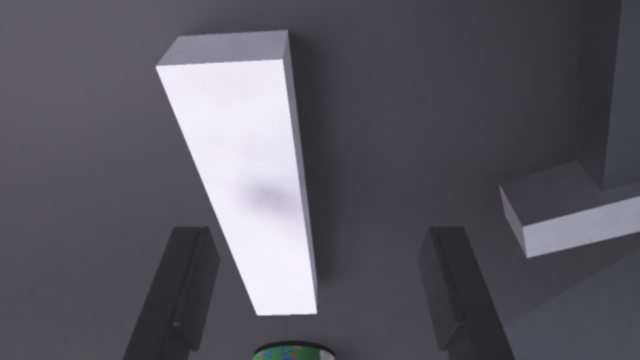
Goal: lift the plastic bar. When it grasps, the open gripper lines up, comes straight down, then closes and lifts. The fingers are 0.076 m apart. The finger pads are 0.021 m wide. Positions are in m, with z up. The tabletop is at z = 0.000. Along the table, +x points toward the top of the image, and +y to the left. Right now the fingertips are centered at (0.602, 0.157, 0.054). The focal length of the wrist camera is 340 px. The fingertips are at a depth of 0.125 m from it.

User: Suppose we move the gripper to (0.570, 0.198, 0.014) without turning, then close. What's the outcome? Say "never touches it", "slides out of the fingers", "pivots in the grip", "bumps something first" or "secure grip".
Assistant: secure grip

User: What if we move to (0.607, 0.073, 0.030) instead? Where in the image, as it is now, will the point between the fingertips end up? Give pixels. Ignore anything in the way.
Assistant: (524, 187)

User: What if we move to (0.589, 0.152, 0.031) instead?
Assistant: (328, 217)

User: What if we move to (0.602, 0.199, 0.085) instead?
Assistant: (179, 329)
